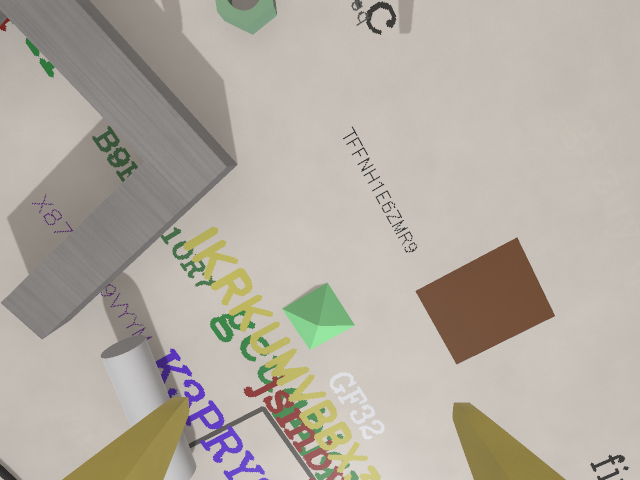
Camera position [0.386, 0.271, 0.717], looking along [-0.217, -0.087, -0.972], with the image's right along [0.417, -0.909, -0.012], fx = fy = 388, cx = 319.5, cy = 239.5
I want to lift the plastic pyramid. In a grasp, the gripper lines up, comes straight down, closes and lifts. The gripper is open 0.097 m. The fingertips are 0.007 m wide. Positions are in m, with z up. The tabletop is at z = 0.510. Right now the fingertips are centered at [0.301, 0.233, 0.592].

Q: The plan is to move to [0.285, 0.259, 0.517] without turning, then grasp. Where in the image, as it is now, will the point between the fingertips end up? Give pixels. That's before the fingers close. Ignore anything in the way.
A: [267, 323]

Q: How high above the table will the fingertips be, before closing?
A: 0.007 m

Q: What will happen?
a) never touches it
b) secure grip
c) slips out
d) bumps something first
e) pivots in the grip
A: c
